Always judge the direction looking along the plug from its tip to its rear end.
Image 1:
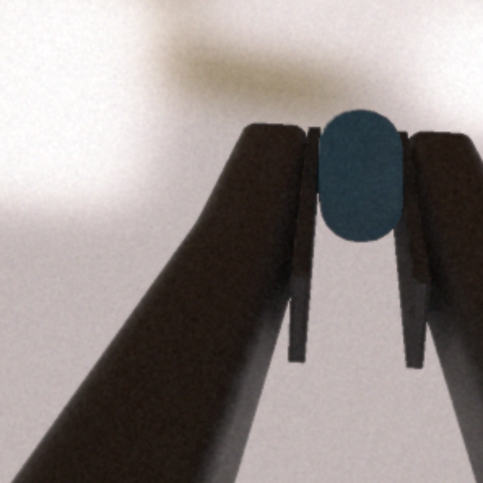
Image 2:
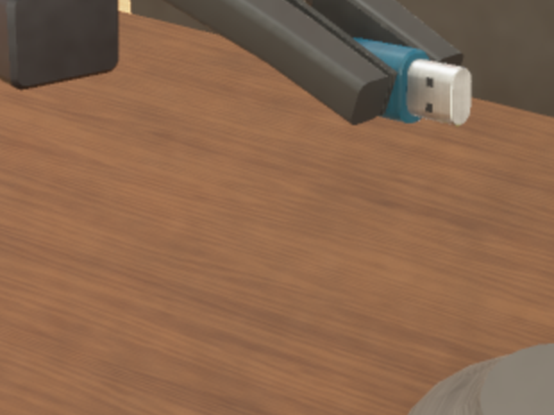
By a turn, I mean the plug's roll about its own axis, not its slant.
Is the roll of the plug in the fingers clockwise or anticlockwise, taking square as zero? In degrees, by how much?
clockwise, 3 degrees
